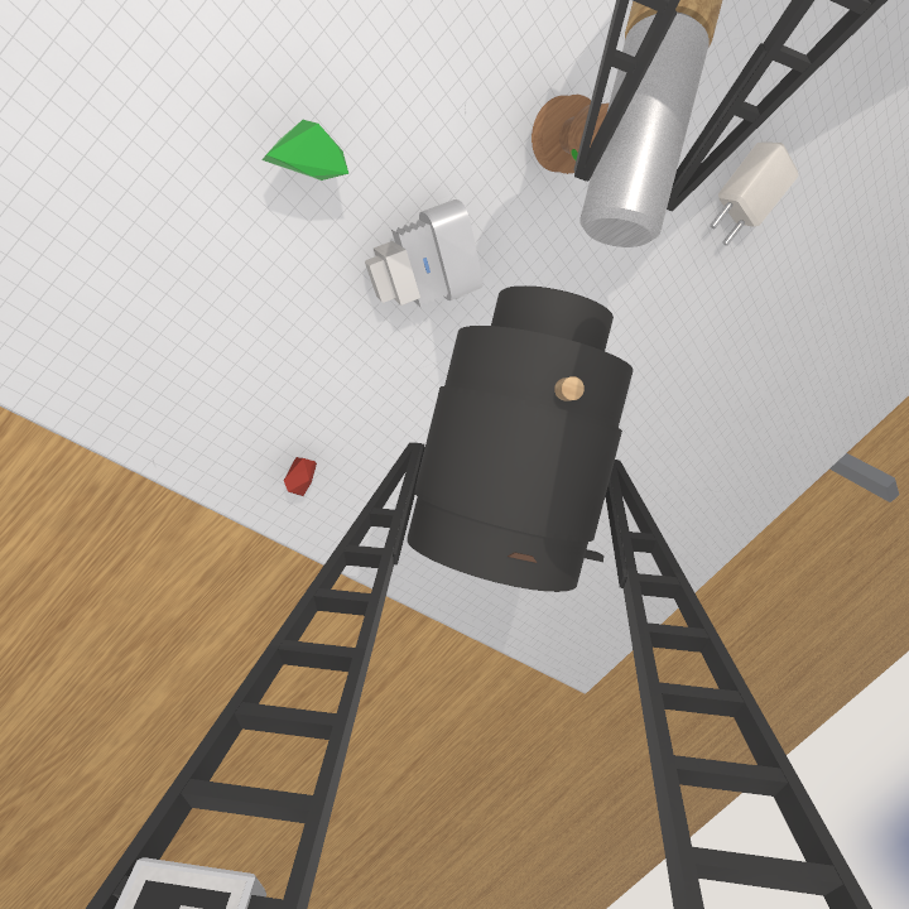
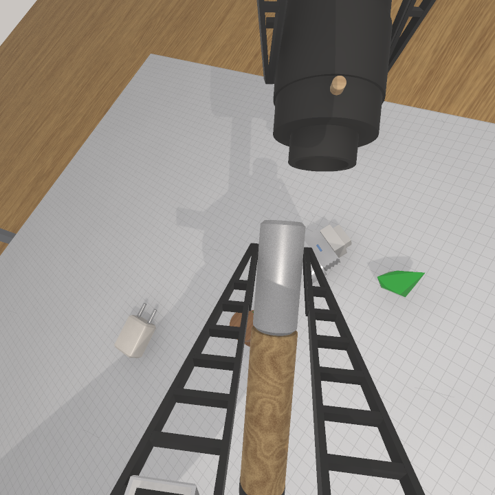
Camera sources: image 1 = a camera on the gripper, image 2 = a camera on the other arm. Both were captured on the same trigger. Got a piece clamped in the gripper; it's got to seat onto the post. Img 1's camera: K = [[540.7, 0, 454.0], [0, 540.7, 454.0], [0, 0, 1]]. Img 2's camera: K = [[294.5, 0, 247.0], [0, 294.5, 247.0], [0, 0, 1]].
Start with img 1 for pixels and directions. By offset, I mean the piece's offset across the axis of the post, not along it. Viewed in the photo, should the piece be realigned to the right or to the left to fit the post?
Right
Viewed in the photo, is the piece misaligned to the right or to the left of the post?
Left
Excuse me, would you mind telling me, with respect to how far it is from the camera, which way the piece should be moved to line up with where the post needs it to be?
Farther from the camera
